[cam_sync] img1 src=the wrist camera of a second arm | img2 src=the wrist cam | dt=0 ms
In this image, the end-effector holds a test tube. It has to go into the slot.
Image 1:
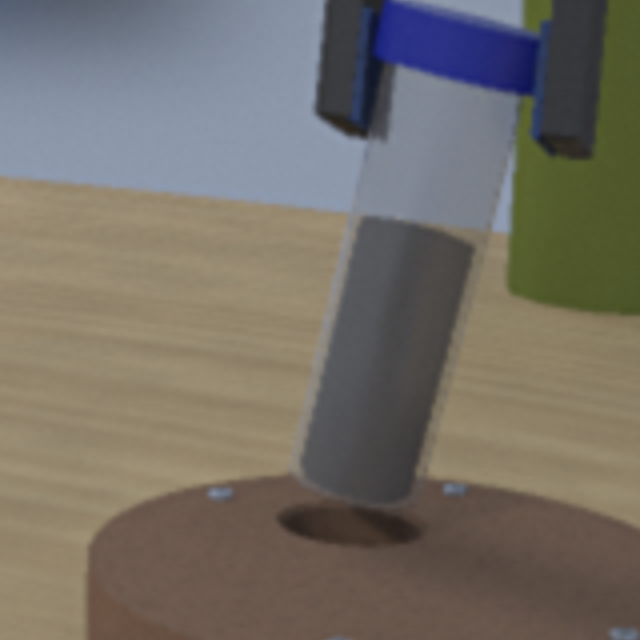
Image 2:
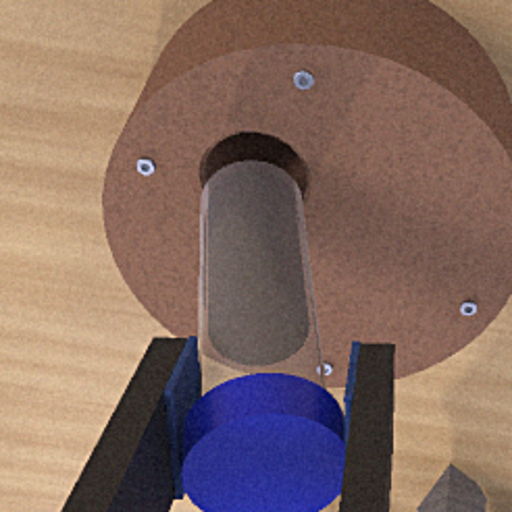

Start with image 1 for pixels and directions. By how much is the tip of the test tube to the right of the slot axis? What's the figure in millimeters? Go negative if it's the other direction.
0
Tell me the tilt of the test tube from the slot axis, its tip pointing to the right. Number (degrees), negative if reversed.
-10
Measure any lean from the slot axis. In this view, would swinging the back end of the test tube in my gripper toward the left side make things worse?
No
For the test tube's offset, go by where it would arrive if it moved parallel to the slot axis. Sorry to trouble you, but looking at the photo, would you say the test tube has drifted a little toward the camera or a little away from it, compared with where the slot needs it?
toward
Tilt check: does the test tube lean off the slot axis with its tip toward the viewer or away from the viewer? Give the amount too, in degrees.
away, 1 degree
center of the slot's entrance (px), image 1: (352, 522)
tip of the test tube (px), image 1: (352, 488)
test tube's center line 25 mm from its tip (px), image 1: (391, 338)
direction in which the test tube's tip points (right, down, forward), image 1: [-0.19, 0.89, 0.42]
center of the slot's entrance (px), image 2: (255, 179)
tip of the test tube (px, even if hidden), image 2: (251, 201)
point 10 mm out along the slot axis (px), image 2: (248, 205)
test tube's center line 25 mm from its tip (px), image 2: (255, 272)
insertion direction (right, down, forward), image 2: [0.03, -0.62, 0.78]
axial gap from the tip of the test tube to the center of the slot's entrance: 6 mm
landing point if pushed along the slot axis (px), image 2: (255, 185)
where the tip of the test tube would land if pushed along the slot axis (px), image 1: (350, 525)
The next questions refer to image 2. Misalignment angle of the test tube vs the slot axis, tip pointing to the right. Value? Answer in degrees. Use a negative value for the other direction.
-10
